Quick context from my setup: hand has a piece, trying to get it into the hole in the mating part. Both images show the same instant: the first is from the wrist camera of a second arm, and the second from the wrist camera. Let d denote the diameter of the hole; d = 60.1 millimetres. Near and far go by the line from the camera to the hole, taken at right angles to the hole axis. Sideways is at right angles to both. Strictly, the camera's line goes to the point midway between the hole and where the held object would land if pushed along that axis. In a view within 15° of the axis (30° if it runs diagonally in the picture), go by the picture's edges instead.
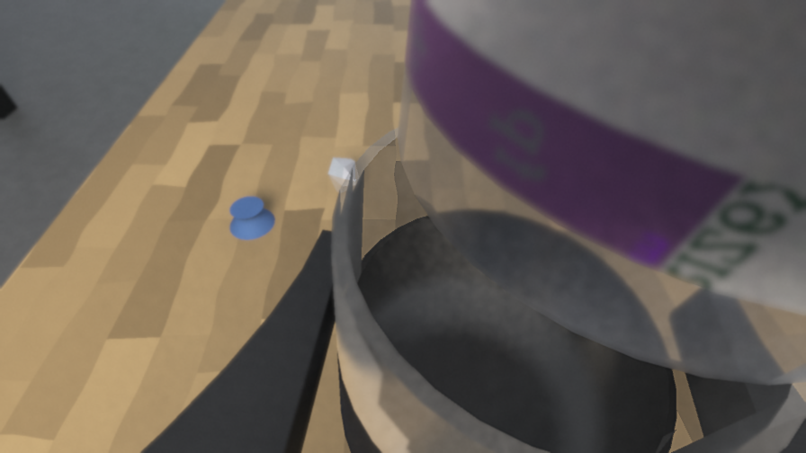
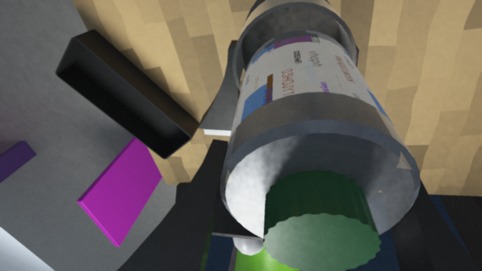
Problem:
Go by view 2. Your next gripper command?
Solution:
It's lined up and straight, so push it straight in.
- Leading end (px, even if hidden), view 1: (618, 167)
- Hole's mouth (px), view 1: (558, 229)
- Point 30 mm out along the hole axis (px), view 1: (681, 8)
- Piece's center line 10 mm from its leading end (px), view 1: (666, 88)
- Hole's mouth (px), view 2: (291, 68)
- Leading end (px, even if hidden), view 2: (296, 83)
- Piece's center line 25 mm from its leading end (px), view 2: (300, 110)
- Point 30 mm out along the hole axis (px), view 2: (295, 96)
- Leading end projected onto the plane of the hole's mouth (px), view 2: (295, 72)
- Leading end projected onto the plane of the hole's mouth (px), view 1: (573, 241)
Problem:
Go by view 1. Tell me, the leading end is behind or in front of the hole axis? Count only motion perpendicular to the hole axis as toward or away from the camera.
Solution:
In front
